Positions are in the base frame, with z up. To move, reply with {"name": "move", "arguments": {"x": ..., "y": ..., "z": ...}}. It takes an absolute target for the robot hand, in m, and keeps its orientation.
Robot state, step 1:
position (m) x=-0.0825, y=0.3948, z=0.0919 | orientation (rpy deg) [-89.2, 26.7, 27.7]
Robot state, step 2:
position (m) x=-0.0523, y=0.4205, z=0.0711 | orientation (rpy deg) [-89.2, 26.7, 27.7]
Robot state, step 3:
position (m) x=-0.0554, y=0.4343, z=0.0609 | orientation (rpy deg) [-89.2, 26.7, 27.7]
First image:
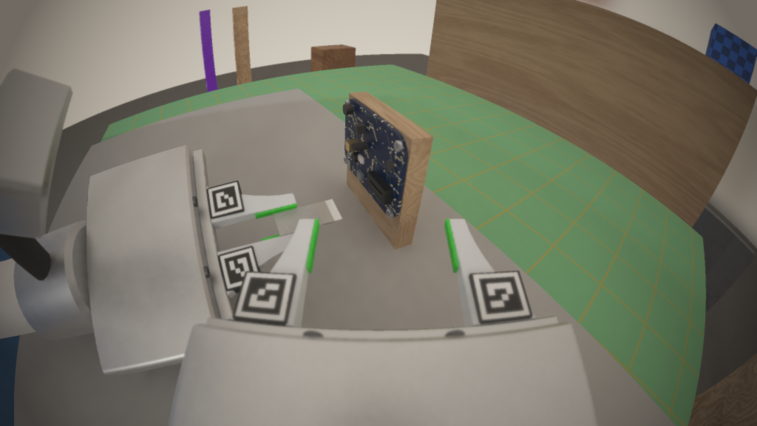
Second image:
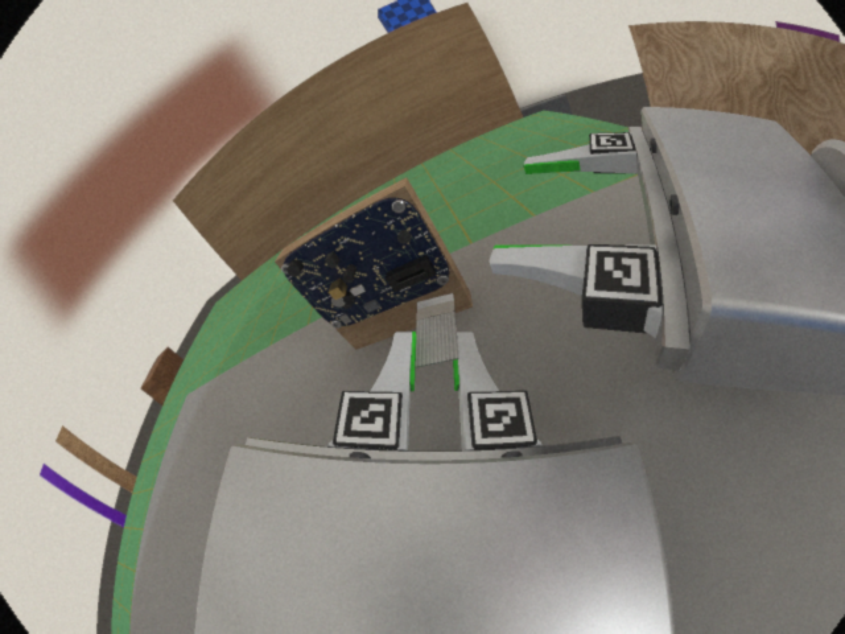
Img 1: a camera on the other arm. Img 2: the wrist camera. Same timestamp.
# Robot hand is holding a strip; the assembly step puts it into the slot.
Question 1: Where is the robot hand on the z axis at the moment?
0.0609
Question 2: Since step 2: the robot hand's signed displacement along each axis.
x=-0.0031, y=0.0138, z=-0.0102
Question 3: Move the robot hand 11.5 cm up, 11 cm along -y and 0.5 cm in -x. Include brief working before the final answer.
Now at x=-0.0554, y=0.4343, z=0.0609
Move by x=-0.0050, y=-0.1100, z=0.1150
x: -0.0554 - 0.0050 = -0.0604
y: 0.4343 - 0.1100 = 0.3243
z: 0.0609 + 0.1150 = 0.1759
Answer: {"name": "move", "arguments": {"x": -0.0604, "y": 0.3243, "z": 0.1759}}
